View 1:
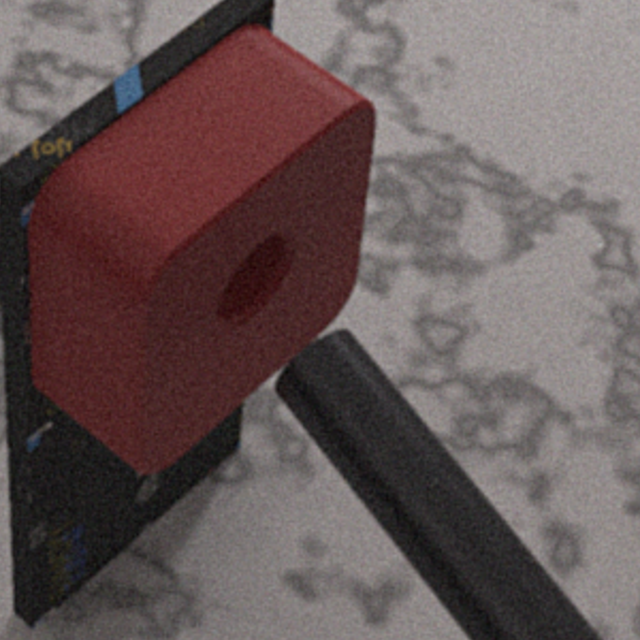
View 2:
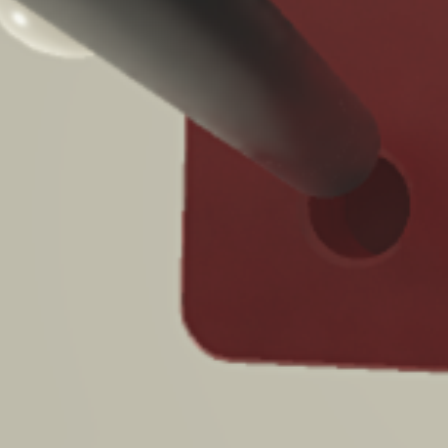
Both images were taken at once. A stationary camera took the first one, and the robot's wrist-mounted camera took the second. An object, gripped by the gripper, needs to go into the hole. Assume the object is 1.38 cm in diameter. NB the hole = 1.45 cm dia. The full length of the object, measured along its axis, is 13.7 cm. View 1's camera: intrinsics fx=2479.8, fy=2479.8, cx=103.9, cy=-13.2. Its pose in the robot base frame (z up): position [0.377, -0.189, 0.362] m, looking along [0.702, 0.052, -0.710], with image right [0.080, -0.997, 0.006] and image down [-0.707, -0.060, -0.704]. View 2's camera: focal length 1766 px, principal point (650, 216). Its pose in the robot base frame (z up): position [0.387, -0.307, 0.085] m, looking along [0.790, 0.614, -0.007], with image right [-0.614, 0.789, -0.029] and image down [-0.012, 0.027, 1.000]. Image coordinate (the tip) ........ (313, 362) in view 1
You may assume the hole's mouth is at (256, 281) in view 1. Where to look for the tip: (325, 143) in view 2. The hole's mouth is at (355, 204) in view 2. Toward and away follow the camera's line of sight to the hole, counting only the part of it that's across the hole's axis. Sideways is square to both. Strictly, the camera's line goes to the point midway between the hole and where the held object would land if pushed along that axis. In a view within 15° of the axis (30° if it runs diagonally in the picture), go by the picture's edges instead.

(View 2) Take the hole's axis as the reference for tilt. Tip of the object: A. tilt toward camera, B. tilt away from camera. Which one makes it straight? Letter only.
A

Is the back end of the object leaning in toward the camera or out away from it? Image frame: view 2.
toward

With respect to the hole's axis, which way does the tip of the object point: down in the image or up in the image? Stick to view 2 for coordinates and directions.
Down

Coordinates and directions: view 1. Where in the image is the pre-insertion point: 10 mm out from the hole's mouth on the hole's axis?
(309, 321)

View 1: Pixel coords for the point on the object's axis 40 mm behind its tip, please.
(492, 585)

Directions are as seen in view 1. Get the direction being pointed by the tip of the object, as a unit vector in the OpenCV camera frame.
[-0.55, -0.67, 0.49]

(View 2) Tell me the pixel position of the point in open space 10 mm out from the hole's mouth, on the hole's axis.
(326, 203)

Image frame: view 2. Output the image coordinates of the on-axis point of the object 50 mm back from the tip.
(228, 58)

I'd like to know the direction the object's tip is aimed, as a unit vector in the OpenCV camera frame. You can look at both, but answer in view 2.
[0.01, 0.12, 0.99]

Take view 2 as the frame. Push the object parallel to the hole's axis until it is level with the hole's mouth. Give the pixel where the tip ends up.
(360, 148)

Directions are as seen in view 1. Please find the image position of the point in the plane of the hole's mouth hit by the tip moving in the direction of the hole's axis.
(252, 315)
